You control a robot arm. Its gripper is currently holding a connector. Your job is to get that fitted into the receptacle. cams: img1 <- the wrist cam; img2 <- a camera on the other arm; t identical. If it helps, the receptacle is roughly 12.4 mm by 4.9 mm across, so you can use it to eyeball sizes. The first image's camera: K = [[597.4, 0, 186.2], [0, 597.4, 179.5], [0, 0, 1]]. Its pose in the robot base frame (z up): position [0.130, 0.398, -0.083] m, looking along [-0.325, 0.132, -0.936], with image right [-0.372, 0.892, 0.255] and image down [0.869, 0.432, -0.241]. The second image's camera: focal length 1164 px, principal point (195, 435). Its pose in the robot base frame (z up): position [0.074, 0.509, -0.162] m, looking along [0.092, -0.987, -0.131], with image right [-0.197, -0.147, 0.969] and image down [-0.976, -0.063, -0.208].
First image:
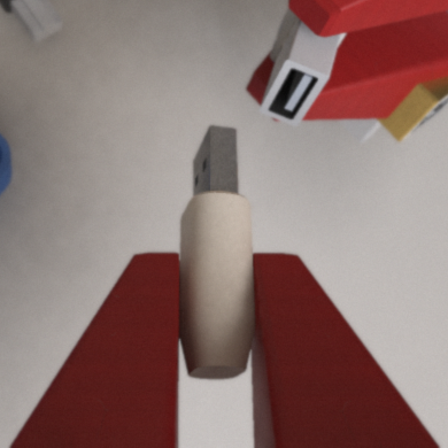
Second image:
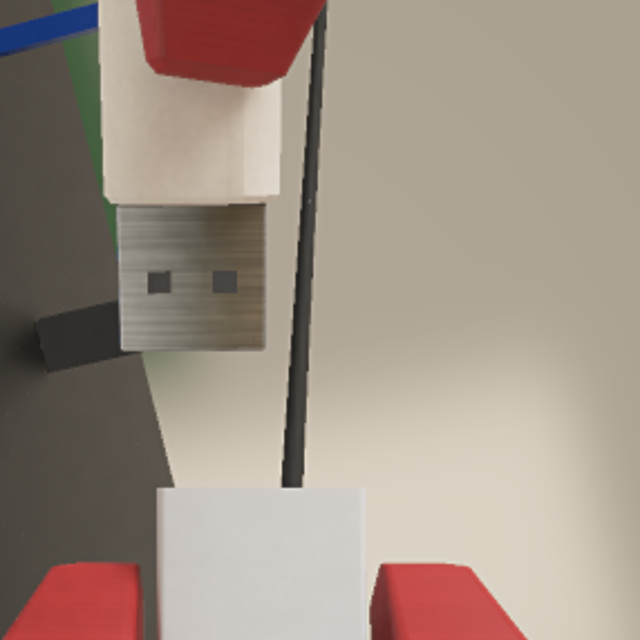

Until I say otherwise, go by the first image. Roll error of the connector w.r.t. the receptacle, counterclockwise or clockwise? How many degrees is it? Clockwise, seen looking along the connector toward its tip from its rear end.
Clockwise, 1°

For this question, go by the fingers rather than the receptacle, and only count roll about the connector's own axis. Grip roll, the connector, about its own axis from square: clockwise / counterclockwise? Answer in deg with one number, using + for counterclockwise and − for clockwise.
-13

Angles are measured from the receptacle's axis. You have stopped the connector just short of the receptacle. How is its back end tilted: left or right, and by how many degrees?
Right, 18°

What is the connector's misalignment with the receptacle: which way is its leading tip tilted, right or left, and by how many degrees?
Left, 18 degrees

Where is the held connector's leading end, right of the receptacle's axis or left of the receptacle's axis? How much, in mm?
Left, 9.8 mm

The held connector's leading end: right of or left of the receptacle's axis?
Left

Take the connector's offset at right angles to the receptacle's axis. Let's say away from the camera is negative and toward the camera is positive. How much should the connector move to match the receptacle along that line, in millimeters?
+4.1 mm

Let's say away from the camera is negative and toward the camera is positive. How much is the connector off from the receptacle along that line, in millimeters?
-4.1 mm

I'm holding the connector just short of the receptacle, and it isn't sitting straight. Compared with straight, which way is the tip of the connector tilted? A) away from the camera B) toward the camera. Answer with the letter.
B

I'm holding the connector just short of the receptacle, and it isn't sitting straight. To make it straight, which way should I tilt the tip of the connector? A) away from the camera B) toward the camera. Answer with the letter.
A
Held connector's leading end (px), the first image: (213, 144)
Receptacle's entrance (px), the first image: (292, 95)
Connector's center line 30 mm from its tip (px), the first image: (215, 322)
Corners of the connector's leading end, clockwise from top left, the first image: (209, 123), (236, 127), (217, 163), (192, 160)
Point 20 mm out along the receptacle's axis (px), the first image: (262, 190)
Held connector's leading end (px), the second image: (193, 346)
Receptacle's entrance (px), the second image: (259, 488)
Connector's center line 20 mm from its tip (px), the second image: (190, 99)
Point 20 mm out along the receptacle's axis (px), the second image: (258, 226)
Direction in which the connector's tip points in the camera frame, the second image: [0.01, 0.97, 0.25]
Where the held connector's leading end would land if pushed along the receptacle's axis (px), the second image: (193, 490)
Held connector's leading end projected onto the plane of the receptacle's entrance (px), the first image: (233, 92)
